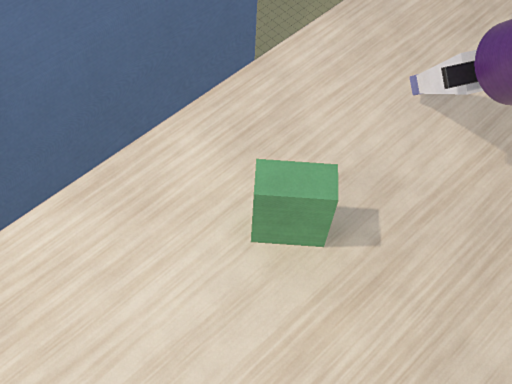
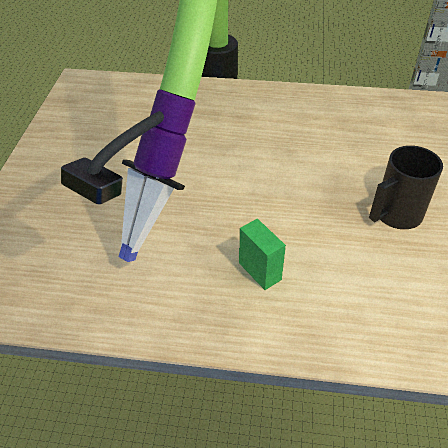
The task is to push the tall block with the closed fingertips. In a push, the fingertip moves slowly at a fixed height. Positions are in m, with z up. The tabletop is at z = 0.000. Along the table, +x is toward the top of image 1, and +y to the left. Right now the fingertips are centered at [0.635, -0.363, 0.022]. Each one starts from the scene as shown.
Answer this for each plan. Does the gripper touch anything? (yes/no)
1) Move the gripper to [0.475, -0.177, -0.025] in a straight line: yes
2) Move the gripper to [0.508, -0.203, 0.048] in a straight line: yes
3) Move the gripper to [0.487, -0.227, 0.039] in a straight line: yes
